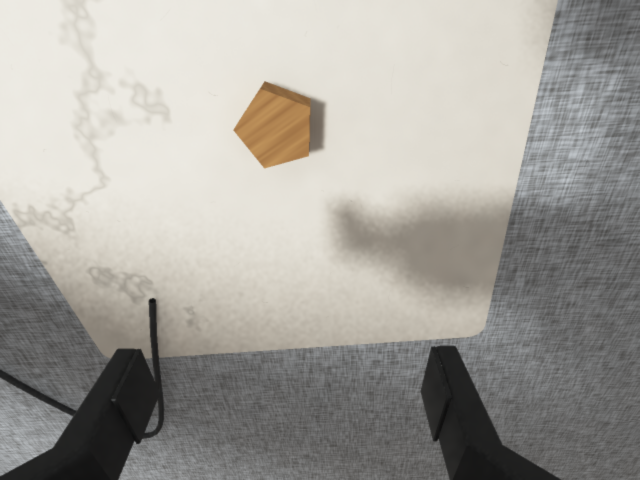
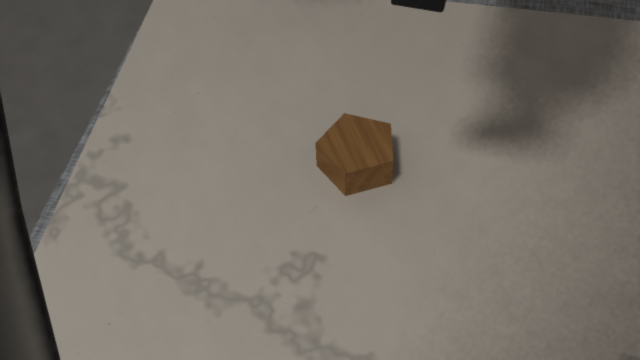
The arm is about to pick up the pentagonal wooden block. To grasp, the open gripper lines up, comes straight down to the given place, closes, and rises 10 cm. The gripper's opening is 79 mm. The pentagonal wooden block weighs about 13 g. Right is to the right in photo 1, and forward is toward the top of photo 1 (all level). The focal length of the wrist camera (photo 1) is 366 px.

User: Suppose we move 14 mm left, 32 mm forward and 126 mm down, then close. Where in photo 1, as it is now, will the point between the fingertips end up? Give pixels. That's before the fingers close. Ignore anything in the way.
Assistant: (274, 126)

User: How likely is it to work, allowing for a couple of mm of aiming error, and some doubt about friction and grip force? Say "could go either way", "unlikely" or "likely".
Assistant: likely

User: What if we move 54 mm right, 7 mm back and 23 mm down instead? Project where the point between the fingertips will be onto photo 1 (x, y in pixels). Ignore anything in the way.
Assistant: (447, 326)

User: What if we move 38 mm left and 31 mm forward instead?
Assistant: (124, 290)

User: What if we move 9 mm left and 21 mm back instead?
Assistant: (263, 411)
